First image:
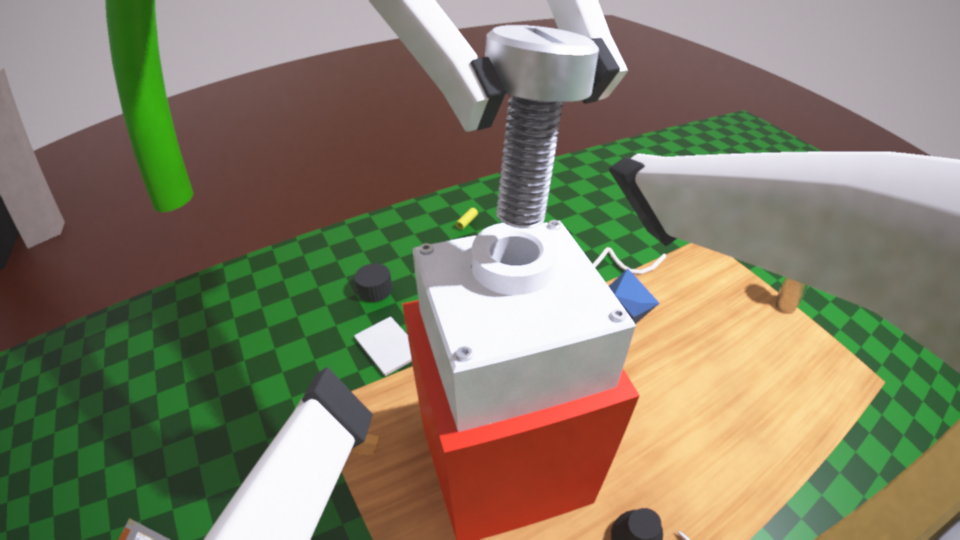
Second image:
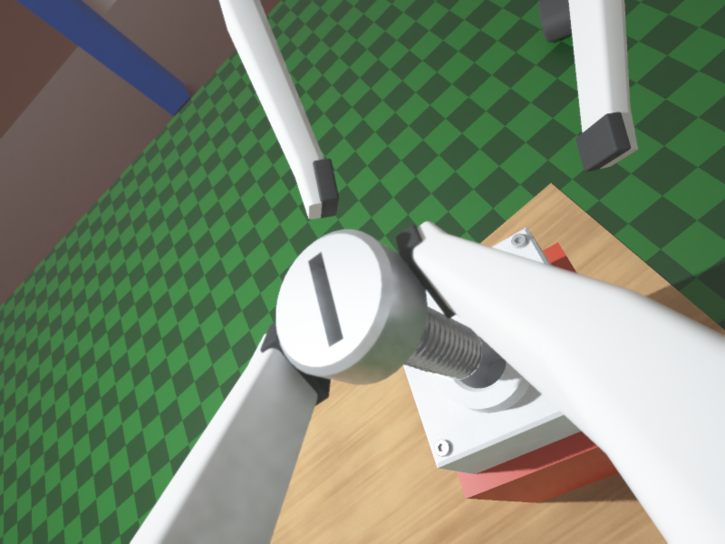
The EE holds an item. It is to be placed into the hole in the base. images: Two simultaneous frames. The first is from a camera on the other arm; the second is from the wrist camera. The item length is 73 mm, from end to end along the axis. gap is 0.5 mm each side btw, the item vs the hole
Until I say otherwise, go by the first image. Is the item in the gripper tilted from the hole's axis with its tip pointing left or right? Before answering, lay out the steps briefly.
Tip at [520, 216]
50 mm back along its center line: [535, 97]
If it were straight, that would be at [525, 98]
The difference has a component of 10.9 px right
At about 2.86 px/mm, that's 10.9 / 2.86 = 3.8 mm
Its tail end leans asin(3.8 / 50) = 4° that way, so its tip points left
Answer: Left
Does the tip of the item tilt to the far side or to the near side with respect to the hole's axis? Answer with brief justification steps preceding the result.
If it were straight, the item would be seen about 56° from end-on
It's seen about 59° from end-on
Its tail end leans 59 - 56 = 3° to the far side, so its tip points to the near side
Answer: Near side
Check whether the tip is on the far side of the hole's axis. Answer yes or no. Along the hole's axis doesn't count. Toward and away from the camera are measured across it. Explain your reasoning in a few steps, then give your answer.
The first image: tip at [520, 216], hole at [514, 247]
The second image: tip at [458, 352], hole at [477, 359]
Let g be the gap along the axis, d the offset away from the first image's camera, and s the offset to the right in the first image
s ≈ 1.6 mm
In the first image it looks 12.4 mm out along the axis: 0.79 g + 0.61 d = 12.4
In the second image it looks 6.8 mm out along the axis: 0.41 g - 0.53 d + 0.74 s = 6.8
Solving: g = 14.9 mm, d = 1.0 mm
Answer: Yes
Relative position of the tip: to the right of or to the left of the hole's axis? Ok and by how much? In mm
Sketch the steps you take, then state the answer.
Tip at [520, 216], hole at [514, 247]
Gap along the axis ≈ 14.9 mm
Pushed straight in, it lands at [518, 246]
Its miss has a component of 3.9 px right
Scale that way ≈ 2.4 px/mm
Offset = 3.9 / 2.4 = 1.6 mm
Answer: 1.6 mm right
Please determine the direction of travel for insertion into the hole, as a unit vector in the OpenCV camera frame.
[0.01, 0.77, 0.64]
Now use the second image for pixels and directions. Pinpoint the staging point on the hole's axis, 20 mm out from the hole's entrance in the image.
[456, 346]
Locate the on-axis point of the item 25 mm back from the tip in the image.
[422, 337]
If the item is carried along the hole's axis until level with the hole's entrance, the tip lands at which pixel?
[473, 362]
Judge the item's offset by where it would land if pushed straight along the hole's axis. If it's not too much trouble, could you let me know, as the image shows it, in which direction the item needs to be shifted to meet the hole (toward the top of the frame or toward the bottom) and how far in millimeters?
Toward the top of the frame, 0.8 mm
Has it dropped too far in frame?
Yes
